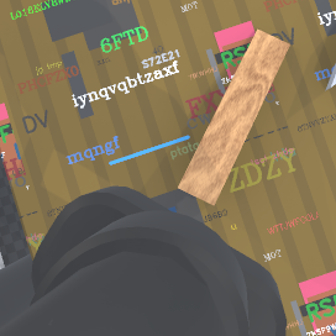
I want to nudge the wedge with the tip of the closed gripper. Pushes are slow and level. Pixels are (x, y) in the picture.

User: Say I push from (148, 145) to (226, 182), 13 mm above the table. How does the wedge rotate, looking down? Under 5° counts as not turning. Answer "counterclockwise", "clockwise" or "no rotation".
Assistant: counterclockwise
